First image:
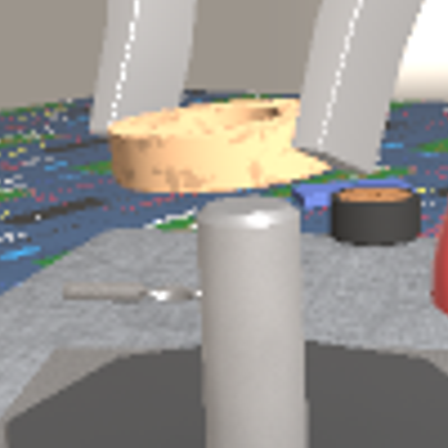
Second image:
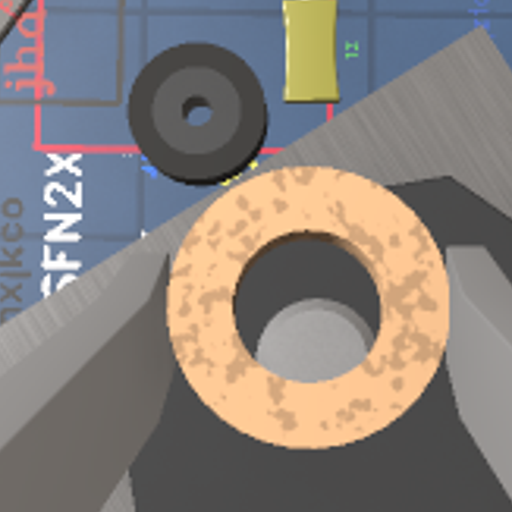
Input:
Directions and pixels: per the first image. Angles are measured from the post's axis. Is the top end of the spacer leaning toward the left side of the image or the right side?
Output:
Left side

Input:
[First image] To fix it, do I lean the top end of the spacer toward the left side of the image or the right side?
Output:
Right side

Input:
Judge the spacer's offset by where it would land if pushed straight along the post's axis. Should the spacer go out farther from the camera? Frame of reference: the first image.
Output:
Yes

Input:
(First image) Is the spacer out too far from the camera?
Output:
No

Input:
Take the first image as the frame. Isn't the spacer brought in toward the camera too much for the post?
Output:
Yes

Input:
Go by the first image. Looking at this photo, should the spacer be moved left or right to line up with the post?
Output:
It should be moved right.
